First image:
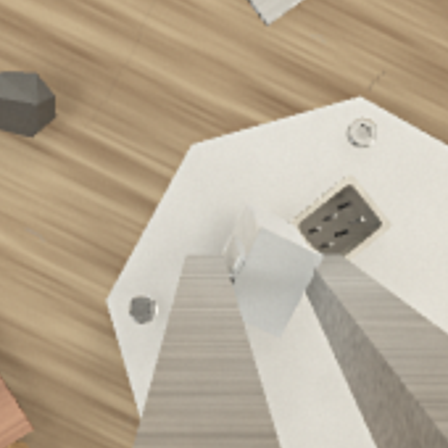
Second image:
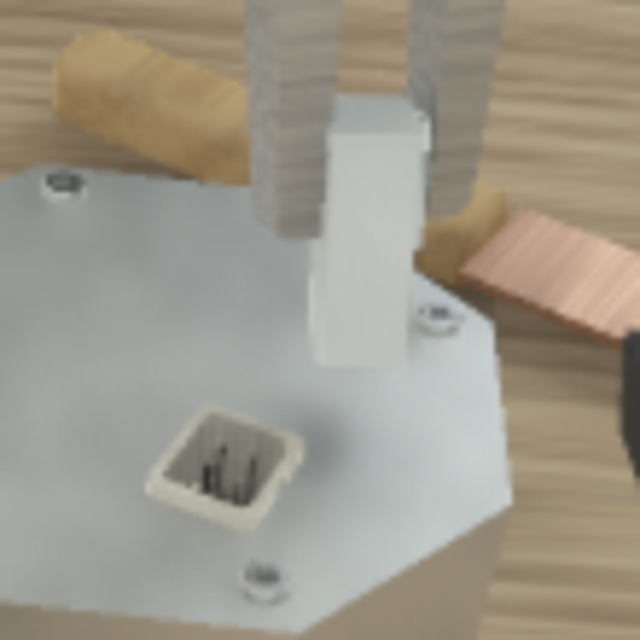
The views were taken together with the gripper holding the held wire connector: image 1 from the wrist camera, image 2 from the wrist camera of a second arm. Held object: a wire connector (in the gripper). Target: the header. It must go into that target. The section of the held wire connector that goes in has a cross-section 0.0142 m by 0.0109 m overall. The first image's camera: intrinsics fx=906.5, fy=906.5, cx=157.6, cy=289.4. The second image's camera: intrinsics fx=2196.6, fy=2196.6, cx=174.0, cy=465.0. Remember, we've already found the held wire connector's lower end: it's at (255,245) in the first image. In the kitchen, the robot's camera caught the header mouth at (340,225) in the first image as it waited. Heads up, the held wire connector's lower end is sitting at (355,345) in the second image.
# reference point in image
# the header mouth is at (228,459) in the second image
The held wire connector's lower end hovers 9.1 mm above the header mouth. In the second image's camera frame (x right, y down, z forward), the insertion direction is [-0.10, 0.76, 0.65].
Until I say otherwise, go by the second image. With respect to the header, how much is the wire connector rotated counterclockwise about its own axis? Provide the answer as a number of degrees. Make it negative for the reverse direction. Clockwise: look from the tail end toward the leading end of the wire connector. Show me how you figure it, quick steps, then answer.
Across its leading end, its midline runs from (311,345) to (399,346)
Matched to the header, that would run from (314,337) to (397,353)
So it's rolled about 26° counterclockwise
Final answer: +26
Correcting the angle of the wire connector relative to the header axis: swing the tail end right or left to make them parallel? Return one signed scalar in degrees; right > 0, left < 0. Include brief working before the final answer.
Leading end at (355,345)
20 mm back along its center line: (365,189)
If it were straight, that would be at (382,210)
The difference has a component of 19.1 px left
At about 8.48 px/mm, that's 19.1 / 8.48 = 2.3 mm
Its tail end leans asin(2.3 / 20) = 7° that way, so its leading end points right
Final answer: +7
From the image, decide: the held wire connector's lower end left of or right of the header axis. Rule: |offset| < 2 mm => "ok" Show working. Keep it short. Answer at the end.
Leading end at (355,345), header at (228,459)
Gap along the axis ≈ 9.1 mm
Pushed straight in, it lands at (344,402)
Its miss has a component of 104.6 px right
Scale that way ≈ 8.12 px/mm
Offset = 104.6 / 8.12 = 12.9 mm
Final answer: Right
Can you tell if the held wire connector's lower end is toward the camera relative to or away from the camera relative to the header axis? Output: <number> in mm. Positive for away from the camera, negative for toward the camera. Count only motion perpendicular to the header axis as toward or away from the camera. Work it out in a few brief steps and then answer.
The second image: leading end at (355,345), header at (228,459)
The first image: leading end at (255,245), header at (340,225)
Let g be the gap along the axis, d the offset away from the second image's camera, and s the offset to the right in the second image
s ≈ 12.9 mm
In the second image it looks 16.2 mm out along the axis: 0.77 g + 0.64 d - 0.02 s = 16.2
In the first image it looks -16.8 mm out along the axis: 0.24 g - 0.78 d - 0.58 s = -16.8
Solving: g = 9.1 mm, d = 14.8 mm
Final answer: +14.8
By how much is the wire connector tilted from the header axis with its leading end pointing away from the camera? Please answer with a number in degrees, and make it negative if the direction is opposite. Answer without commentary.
-15
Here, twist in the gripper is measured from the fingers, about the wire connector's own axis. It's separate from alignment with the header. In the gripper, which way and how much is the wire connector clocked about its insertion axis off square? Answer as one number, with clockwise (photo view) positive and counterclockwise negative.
25°
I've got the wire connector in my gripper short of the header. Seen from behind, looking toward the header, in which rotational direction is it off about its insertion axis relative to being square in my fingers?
Clockwise
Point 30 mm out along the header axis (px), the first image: (380,211)
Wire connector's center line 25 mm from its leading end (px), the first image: (268,277)
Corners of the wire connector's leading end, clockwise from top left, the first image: (247,202), (296,225), (263,288), (214,265)
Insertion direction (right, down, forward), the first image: [-0.04, 0.01, 1.00]
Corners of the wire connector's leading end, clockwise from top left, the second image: (306,323), (392,324), (407,368), (316,367)
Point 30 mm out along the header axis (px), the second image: (259,256)
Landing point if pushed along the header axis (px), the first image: (249,248)
